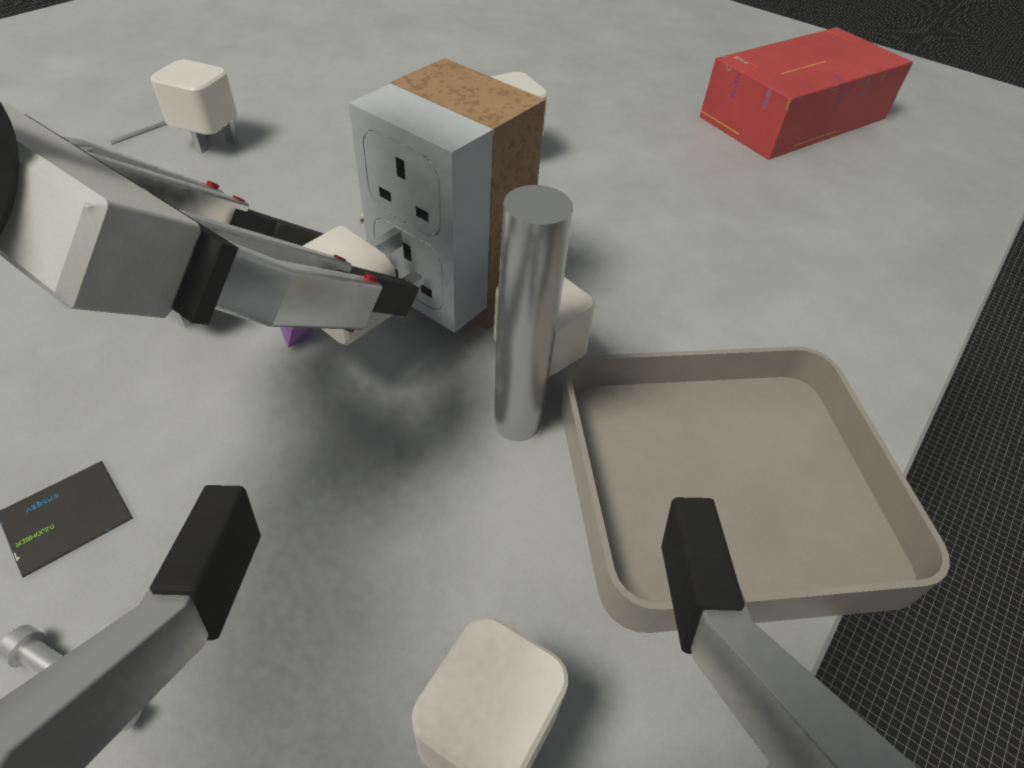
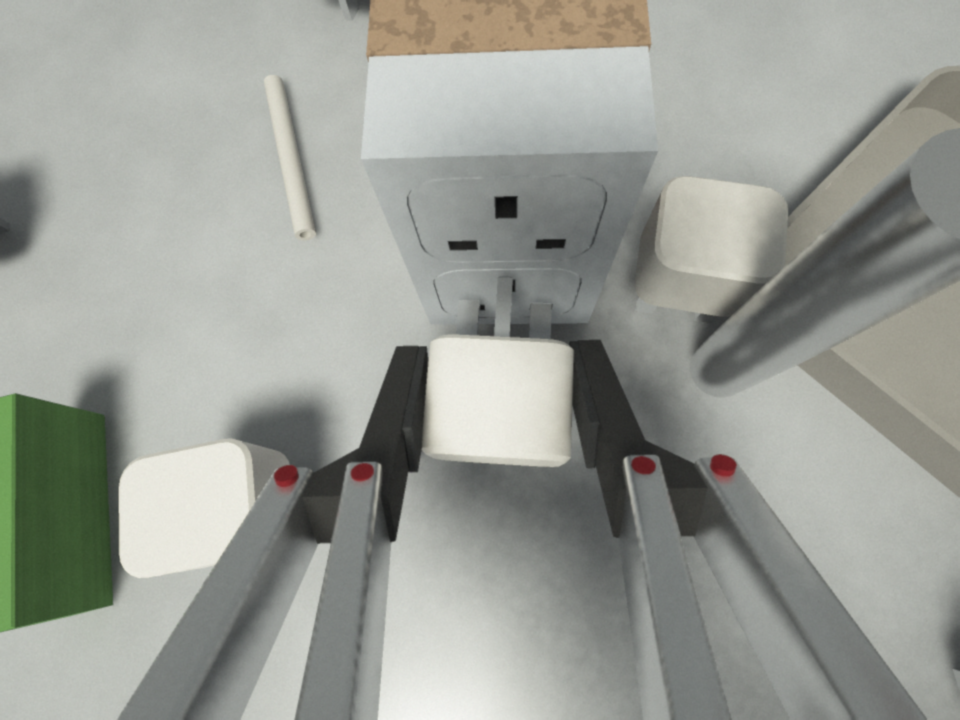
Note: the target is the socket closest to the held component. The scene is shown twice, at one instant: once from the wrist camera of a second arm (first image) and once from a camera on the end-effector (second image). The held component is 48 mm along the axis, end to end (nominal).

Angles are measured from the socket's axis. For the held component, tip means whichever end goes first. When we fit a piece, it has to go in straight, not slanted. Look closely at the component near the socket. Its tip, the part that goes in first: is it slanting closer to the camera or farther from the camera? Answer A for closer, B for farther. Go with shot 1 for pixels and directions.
A
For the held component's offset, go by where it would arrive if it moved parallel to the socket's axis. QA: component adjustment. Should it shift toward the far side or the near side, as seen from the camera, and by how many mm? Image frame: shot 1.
Far side, 7.1 mm
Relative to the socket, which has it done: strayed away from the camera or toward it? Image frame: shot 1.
toward
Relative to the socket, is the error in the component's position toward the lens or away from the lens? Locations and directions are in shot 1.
Toward the lens
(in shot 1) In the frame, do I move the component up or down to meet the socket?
down
